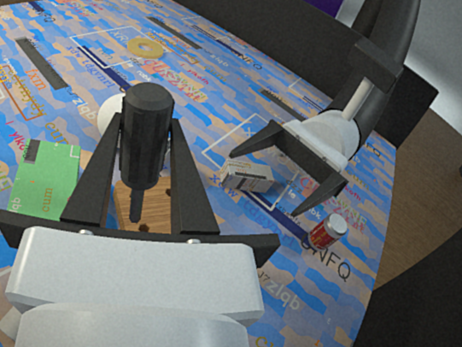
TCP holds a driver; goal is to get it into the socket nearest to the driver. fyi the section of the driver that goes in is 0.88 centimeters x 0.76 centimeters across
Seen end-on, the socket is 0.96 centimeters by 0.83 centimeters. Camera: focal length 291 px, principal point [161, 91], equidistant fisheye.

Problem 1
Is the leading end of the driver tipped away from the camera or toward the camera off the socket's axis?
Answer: toward
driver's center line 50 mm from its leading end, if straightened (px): [149, 181]
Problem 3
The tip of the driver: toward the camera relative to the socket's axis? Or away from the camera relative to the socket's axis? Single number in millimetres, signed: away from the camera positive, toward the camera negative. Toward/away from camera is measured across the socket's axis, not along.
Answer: -4.3
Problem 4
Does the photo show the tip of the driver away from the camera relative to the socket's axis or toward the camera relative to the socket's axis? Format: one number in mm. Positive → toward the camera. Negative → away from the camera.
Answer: 4.3
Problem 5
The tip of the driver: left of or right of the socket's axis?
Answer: left
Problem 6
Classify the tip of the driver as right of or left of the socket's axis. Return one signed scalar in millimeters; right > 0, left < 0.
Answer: -9.4
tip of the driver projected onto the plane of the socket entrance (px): [131, 228]
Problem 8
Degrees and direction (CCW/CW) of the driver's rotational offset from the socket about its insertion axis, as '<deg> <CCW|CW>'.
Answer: 17 CW
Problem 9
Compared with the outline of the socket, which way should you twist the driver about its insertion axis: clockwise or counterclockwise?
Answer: Twist it counterclockwise.
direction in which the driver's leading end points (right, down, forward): [-0.13, 0.85, 0.52]
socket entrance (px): [144, 228]
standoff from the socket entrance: 15.3 mm
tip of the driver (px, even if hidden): [134, 219]
